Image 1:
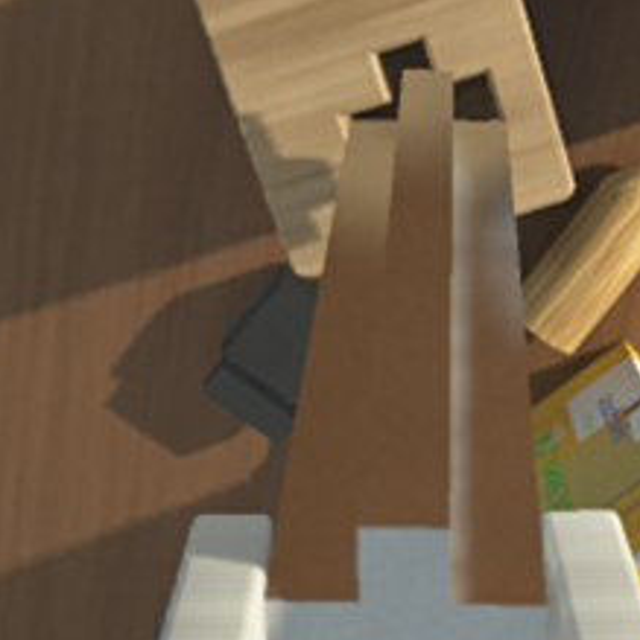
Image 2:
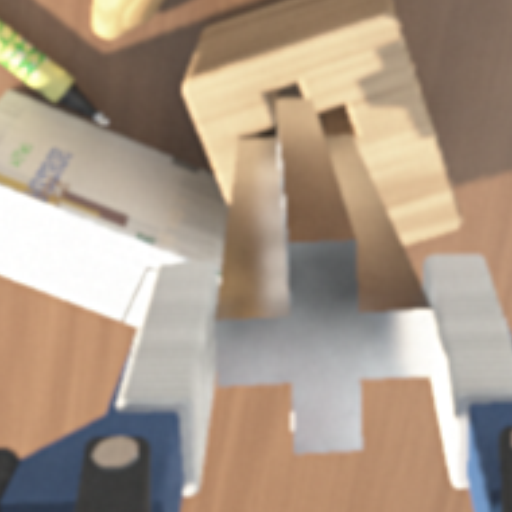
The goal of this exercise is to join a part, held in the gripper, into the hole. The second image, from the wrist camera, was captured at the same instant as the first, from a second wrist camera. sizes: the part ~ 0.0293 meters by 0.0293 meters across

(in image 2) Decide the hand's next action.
Swing the part's tail end 2 deg left and 11 deg away from the camera, pivoting on its tip. Roll it 17 deg counterclockwise, as seen from its tail end. Shift the part 1 mm right and 2 mm away from the camera. Then push it straight in.
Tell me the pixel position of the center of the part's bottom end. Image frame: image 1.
(428, 143)
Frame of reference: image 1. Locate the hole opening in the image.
(421, 118)
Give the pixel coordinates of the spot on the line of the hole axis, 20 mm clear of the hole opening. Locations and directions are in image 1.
(424, 140)
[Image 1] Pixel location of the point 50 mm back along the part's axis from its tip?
(421, 275)
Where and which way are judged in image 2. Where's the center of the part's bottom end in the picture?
(295, 154)
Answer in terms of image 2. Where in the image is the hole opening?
(299, 137)
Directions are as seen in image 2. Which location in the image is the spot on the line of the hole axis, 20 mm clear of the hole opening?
(299, 167)
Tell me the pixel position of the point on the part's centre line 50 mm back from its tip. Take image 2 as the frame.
(303, 204)
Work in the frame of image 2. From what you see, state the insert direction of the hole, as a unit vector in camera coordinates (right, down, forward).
[-0.02, -0.30, 0.95]
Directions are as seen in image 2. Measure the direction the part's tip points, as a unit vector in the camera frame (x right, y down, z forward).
[-0.06, -0.11, 0.99]
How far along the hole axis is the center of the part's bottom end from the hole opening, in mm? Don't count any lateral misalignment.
16 mm
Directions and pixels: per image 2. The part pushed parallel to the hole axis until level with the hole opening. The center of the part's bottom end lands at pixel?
(296, 131)
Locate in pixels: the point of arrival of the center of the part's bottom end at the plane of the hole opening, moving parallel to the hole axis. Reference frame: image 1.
(425, 126)
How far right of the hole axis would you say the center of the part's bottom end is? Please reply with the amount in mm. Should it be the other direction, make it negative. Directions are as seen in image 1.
+1
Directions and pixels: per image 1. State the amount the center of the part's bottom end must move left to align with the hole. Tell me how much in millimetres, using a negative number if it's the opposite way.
+1
